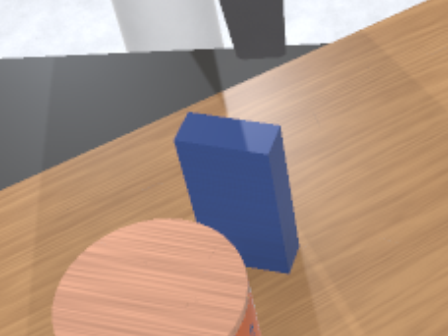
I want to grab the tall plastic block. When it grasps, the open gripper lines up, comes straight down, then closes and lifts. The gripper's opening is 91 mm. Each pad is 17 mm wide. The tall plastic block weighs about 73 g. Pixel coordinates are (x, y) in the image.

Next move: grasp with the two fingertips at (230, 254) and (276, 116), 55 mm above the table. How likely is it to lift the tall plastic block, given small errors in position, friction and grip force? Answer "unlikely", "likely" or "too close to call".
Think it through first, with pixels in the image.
Way in: clear.
The fingers overlap it by 39 mm from their tips.
Width at the pads: 20 mm
Once gripped, the pads press on it head-on.
Weight: about 73 g
Center of mass: (241, 197), 7 mm horizontally from the middle of where it's gripped
The pads can hold that.
Answer: likely
